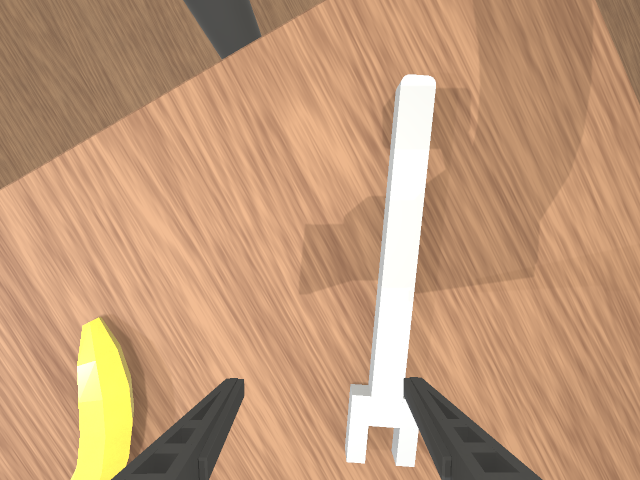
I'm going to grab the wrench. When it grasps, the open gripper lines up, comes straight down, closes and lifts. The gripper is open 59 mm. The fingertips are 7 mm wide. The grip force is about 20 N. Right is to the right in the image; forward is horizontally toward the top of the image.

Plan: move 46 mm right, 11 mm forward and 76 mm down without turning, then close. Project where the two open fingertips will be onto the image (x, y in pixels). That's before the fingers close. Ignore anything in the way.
[348, 298] and [442, 297]

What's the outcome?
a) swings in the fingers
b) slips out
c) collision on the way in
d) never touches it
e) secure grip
e

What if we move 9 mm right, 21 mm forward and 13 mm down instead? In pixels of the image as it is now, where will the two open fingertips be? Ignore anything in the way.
[274, 319] and [417, 318]

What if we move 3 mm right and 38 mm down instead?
[270, 341] and [387, 340]

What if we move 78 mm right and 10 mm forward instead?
[454, 361] and [615, 360]

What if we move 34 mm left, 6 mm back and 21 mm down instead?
[182, 371] and [313, 370]

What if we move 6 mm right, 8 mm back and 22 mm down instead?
[271, 374] and [402, 374]

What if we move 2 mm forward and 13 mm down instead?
[252, 363] and [394, 362]

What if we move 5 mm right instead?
[259, 386] and [417, 386]
